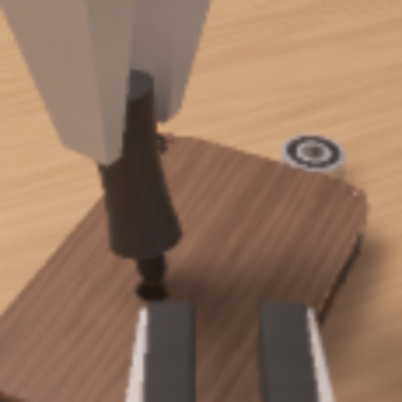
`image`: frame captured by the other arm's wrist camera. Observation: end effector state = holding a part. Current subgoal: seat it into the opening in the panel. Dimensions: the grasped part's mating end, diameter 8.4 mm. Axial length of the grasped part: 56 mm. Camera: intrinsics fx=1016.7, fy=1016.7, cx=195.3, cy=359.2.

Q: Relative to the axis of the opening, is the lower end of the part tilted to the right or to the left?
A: right
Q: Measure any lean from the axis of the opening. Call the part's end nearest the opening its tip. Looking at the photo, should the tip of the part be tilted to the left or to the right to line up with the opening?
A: To the left.
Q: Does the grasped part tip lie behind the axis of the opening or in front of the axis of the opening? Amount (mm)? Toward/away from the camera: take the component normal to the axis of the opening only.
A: 2.7 mm behind
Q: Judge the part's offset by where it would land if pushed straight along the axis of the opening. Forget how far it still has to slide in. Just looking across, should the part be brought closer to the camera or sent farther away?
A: closer
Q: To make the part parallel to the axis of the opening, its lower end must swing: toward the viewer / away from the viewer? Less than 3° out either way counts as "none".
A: away
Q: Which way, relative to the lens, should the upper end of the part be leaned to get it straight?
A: Toward the lens
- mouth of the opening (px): [152, 290]
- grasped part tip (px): [154, 275]
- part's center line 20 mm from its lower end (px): [140, 214]
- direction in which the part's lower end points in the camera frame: [0.15, 0.76, 0.63]
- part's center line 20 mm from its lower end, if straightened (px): [155, 218]
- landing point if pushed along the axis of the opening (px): [153, 284]
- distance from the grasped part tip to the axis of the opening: 2.7 mm
